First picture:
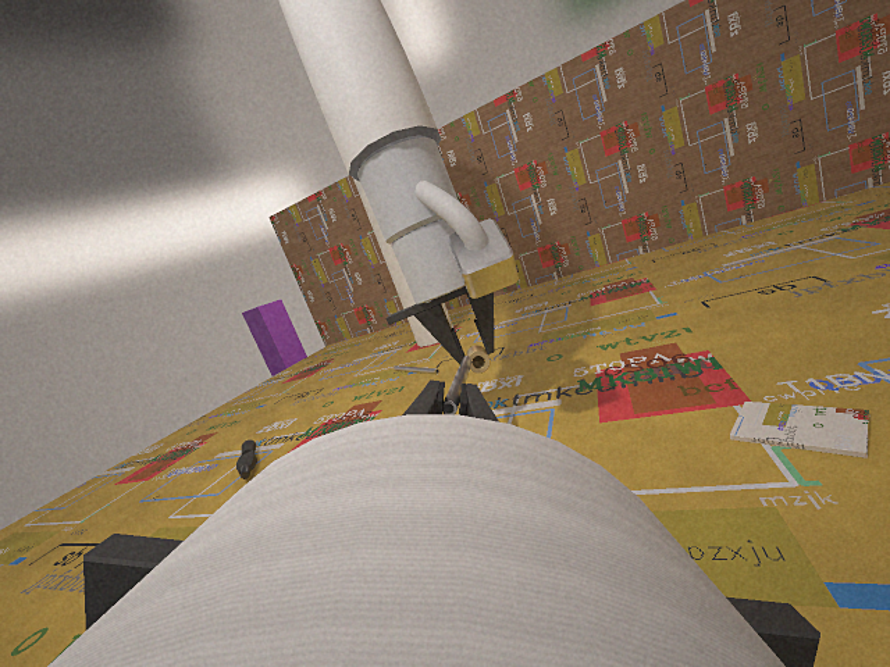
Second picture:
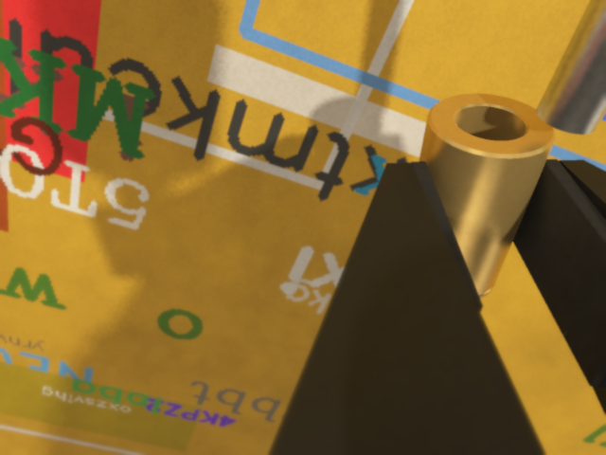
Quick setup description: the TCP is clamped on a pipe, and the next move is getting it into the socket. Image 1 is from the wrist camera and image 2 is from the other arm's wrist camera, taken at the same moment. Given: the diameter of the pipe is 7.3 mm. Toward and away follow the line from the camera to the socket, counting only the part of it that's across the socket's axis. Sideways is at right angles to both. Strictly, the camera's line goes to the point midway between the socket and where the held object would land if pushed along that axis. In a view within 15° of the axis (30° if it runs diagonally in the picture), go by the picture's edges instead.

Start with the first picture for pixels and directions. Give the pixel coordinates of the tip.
(467, 360)
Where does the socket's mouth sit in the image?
(478, 362)
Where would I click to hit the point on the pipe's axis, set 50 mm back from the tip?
(461, 377)
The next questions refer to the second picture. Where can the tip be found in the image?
(565, 118)
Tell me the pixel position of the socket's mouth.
(490, 121)
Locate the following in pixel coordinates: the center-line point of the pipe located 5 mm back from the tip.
(586, 81)
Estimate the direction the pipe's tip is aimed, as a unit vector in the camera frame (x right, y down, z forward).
[-0.09, 0.71, 0.70]
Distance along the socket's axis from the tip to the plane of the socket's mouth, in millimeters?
3.2 mm
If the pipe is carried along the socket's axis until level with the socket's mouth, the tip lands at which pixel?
(556, 139)
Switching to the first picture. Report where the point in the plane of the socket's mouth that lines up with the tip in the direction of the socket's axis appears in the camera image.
(467, 359)
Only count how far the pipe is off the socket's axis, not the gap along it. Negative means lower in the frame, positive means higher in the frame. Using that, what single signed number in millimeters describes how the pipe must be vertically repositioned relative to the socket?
-1.9 mm
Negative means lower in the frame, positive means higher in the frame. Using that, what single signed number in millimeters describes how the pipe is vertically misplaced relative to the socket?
+1.9 mm
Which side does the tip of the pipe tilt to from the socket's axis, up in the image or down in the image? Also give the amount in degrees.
Up, 0.5°
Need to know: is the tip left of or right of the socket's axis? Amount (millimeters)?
Left, 8.5 mm
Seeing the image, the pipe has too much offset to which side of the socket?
The left
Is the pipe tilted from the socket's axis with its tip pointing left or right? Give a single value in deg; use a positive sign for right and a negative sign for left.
5.7
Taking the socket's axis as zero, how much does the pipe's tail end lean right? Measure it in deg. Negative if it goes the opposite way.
-5.7
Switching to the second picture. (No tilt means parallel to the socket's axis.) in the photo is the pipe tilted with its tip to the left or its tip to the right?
left
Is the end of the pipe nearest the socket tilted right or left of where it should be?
left
